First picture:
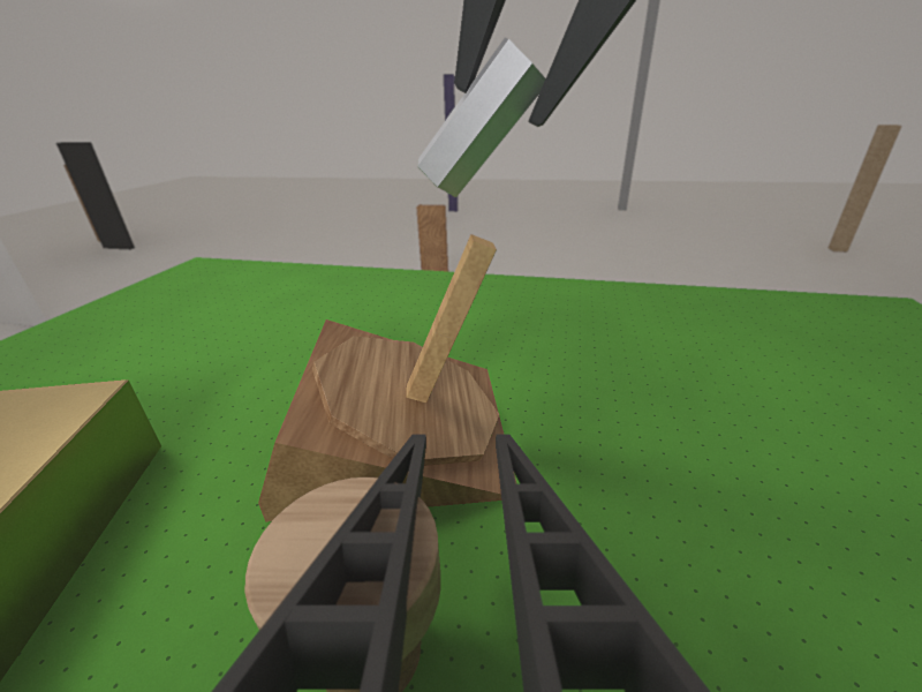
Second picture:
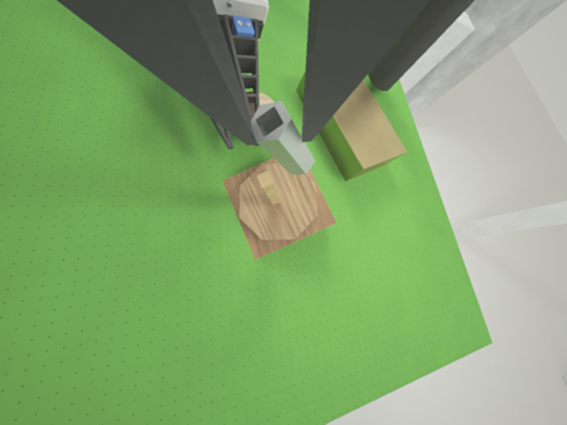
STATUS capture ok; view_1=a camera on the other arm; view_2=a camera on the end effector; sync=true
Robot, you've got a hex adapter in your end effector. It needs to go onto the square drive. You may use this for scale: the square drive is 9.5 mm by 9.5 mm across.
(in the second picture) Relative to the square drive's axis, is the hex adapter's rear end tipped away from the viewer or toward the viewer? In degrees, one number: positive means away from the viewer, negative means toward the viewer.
+4.3
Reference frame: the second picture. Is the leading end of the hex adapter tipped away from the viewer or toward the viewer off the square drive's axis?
toward
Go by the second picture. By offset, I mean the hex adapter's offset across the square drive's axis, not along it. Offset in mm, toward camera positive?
-3 mm
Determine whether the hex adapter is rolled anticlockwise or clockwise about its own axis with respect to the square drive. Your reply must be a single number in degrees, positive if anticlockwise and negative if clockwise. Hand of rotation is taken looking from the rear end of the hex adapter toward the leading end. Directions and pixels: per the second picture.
+1.8
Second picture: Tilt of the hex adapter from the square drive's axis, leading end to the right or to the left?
right
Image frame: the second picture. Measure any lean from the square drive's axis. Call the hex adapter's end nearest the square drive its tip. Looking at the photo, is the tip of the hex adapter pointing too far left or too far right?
It's pointing too far right.
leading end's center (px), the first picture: (437, 178)
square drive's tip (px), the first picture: (483, 241)
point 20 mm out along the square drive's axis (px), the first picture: (506, 189)
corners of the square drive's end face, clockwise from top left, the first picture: (470, 233), (493, 242), (497, 250), (473, 240)
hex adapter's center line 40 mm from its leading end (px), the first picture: (516, 73)
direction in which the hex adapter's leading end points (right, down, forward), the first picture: [-0.63, 0.62, 0.46]
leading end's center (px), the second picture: (299, 161)
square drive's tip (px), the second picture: (265, 179)
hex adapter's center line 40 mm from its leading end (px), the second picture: (273, 127)
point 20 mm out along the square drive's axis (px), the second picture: (260, 169)
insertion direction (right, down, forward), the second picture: [0.02, 0.15, 0.99]
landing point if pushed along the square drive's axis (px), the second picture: (299, 169)
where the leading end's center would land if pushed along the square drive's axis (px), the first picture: (423, 216)
